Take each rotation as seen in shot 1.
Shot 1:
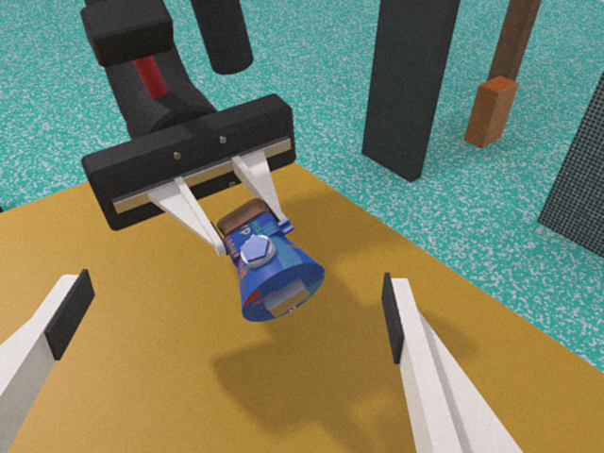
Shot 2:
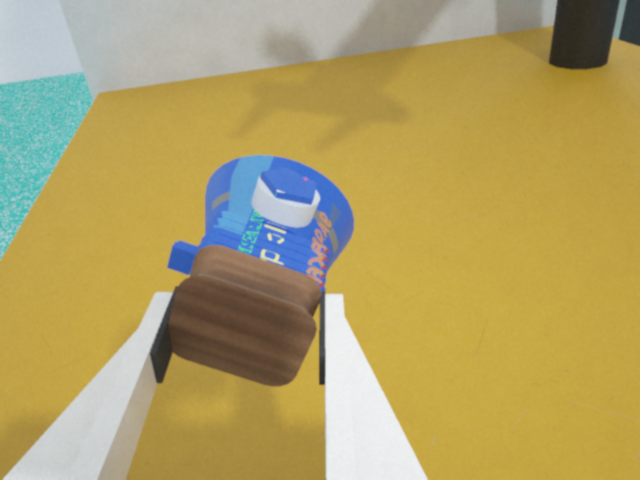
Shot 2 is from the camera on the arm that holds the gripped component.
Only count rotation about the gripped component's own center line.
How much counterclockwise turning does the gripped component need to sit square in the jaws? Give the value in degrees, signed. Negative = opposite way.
-19.1
